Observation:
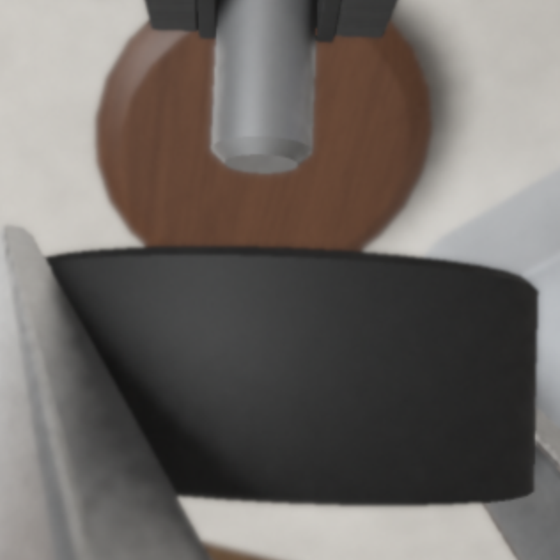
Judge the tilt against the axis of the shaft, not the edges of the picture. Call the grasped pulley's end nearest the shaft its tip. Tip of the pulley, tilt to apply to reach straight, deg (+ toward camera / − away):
-2°
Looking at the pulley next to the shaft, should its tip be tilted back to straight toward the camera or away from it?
Its tip should be tilted back away from the camera.
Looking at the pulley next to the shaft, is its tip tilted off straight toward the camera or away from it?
Its tip is tilted off toward the camera.
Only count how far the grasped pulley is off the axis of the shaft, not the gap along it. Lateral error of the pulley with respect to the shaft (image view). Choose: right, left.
Right
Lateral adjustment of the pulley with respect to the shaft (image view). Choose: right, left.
Left
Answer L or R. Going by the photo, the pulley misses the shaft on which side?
R
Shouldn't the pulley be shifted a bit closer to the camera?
Yes
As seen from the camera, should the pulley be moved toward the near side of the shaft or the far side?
near
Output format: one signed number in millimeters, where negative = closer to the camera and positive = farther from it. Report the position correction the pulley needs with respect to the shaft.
-4.0
